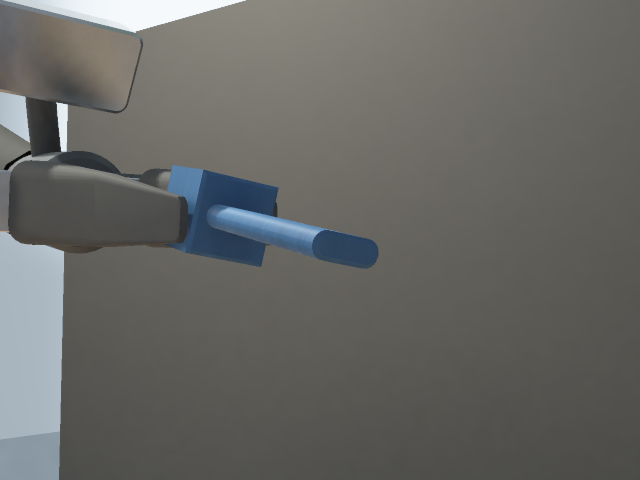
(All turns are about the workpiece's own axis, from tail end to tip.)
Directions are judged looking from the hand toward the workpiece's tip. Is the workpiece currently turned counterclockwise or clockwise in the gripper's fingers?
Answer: counterclockwise
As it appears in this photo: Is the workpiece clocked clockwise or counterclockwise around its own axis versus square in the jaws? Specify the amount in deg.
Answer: 9° clockwise
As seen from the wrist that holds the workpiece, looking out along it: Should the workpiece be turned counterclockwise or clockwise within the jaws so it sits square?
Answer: clockwise
